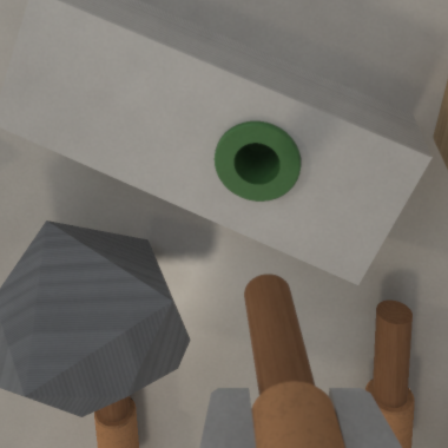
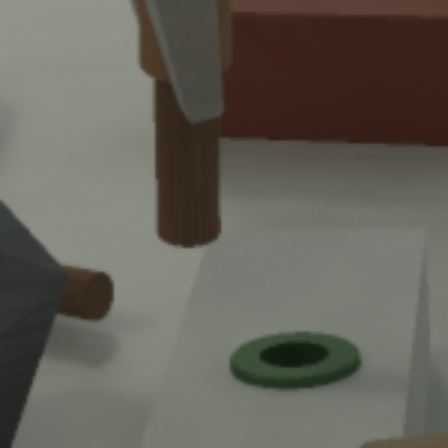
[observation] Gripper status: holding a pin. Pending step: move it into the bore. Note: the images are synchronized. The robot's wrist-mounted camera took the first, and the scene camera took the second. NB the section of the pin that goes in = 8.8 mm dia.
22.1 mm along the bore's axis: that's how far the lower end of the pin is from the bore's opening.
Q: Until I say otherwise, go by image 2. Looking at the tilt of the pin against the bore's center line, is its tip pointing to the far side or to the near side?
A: far side

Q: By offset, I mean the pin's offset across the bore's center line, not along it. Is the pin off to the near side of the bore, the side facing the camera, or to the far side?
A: near

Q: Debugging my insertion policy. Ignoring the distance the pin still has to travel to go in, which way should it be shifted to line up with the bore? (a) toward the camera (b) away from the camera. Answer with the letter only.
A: b
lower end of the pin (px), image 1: (267, 293)
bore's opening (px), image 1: (256, 163)
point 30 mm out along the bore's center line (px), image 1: (245, 247)
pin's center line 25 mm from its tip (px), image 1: (290, 408)
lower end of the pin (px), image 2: (188, 232)
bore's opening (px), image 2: (294, 354)
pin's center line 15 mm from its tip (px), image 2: (187, 136)
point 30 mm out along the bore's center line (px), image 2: (282, 156)
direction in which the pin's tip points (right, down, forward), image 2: [0.06, 0.88, 0.48]
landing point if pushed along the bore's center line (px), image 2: (199, 378)
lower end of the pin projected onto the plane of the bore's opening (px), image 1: (272, 226)

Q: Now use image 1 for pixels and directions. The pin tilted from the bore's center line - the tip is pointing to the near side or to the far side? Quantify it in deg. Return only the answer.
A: far side, 1°

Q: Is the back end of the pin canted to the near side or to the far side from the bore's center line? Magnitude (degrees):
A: near side, 1°

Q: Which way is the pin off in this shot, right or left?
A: It's off to the right.
